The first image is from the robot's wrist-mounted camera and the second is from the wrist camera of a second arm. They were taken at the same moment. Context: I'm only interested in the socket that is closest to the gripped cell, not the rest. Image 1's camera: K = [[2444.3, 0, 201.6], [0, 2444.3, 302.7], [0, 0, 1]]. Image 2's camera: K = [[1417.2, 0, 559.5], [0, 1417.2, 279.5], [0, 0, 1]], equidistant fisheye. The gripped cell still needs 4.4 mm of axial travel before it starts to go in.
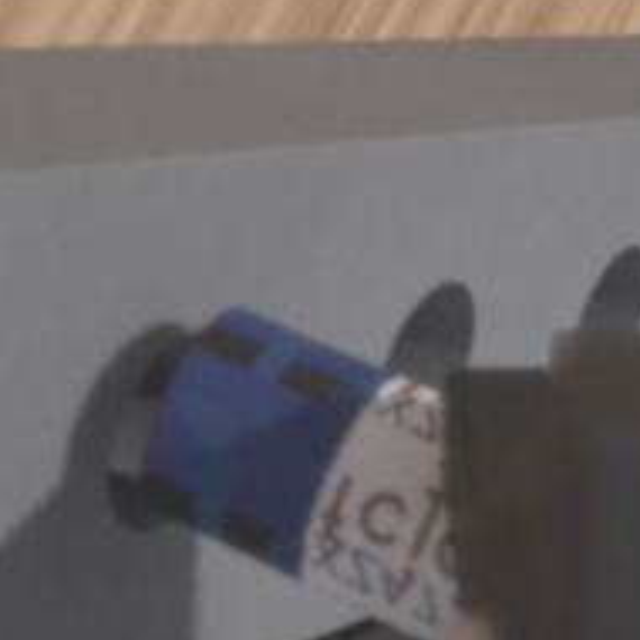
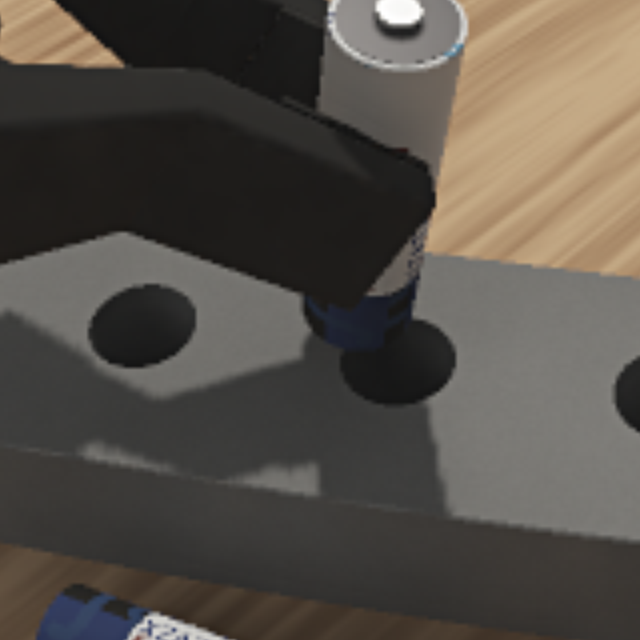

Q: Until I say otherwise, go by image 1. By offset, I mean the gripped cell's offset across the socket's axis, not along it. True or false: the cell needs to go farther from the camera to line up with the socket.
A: True
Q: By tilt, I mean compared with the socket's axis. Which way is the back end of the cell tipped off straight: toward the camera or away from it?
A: The back end is tipped away from the camera.
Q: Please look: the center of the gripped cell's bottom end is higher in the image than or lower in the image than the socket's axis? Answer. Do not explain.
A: Higher
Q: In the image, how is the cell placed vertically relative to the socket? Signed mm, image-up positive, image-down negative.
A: +1.9 mm
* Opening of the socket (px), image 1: [176, 431]
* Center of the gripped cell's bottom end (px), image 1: [192, 406]
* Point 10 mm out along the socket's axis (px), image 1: [297, 485]
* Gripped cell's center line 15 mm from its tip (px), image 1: [399, 502]
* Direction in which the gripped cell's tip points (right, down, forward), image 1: [-0.87, -0.39, 0.32]
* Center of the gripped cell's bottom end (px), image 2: [356, 305]
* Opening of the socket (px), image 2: [397, 360]
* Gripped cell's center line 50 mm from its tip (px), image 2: [398, 18]
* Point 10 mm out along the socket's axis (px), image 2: [392, 306]
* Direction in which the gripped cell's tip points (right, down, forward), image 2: [-0.19, 0.59, 0.78]
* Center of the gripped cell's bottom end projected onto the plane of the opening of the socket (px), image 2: [359, 328]
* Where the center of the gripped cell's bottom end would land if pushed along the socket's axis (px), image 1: [138, 382]
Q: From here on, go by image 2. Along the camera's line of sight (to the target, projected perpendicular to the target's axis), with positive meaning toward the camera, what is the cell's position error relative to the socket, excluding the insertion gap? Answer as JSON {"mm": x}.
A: {"mm": -6.0}
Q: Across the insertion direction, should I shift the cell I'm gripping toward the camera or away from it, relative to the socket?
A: I should shift it toward the camera.
